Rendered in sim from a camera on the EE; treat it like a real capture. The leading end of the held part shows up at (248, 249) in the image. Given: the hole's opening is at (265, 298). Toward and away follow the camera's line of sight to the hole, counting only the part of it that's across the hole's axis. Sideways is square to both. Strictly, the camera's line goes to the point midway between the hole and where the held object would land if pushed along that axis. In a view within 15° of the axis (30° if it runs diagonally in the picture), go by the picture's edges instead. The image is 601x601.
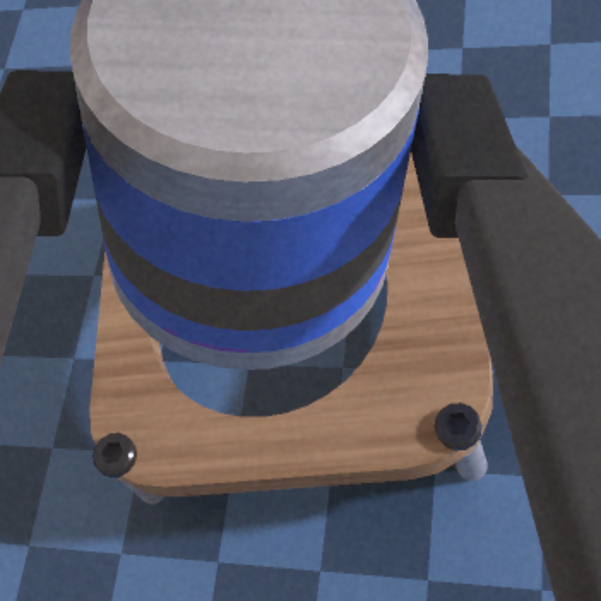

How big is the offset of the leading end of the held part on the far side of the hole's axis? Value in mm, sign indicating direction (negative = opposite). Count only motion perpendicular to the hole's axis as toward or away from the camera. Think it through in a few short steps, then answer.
Leading end at (248, 249), hole at (265, 298)
Gap along the axis ≈ 36.3 mm
Pushed straight in, it lands at (308, 353)
Its miss has a component of 69.8 px to the near side
Scale that way ≈ 5.38 px/mm
Offset = 69.8 / 5.38 = 13.0 mm
Answer: -13.0

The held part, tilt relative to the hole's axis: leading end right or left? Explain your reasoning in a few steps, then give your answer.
Leading end at (248, 249)
30 mm back along its center line: (249, 111)
If it were straight, that would be at (178, 127)
The difference has a component of 69.2 px right
At about 8.69 px/mm, that's 69.2 / 8.69 = 8.0 mm
Its back end leans asin(8.0 / 30) = 15° that way, so its leading end points left
Answer: Left
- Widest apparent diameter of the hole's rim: 248 px
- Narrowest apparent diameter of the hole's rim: 214 px
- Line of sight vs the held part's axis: 32°
